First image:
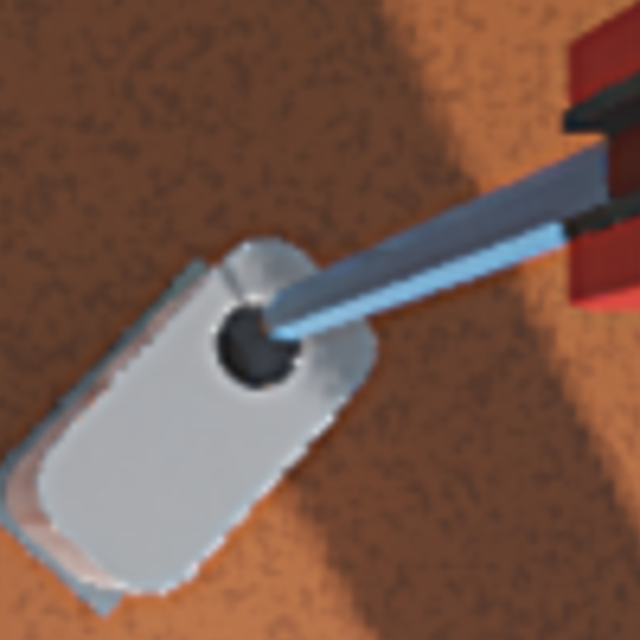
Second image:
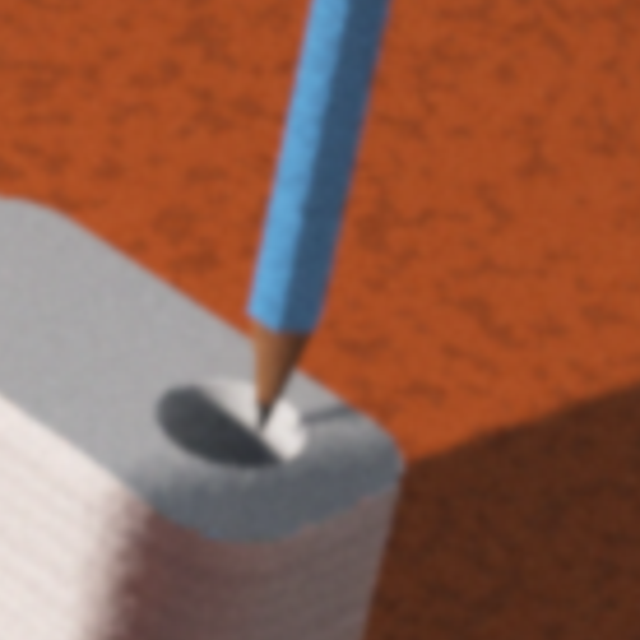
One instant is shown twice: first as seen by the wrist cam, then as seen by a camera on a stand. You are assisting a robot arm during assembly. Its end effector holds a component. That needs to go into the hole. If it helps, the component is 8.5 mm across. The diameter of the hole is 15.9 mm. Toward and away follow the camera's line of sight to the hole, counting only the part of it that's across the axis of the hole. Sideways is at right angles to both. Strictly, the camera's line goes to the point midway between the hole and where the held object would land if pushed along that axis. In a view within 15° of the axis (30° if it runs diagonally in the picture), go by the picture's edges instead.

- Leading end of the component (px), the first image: (259, 325)
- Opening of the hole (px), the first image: (258, 344)
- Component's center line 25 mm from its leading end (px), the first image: (303, 307)
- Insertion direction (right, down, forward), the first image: [-0.28, 0.02, 0.96]
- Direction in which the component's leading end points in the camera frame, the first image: [-0.31, 0.00, 0.95]
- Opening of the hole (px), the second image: (230, 423)
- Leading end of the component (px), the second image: (261, 427)
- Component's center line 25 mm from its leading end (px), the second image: (302, 236)
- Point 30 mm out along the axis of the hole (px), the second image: (284, 187)
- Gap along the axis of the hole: 0 mm
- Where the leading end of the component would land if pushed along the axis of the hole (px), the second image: (261, 429)
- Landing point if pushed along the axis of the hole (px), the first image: (259, 325)
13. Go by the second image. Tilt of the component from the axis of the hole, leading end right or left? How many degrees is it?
Right, 1°
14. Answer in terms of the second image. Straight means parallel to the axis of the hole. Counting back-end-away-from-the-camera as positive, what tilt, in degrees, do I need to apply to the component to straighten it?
2 degrees
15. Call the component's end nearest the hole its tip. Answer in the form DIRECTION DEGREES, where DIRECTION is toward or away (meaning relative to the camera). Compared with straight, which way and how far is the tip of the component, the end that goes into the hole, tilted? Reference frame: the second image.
away 2
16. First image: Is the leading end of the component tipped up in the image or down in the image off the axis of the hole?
Up
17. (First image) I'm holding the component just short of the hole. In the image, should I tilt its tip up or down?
Down
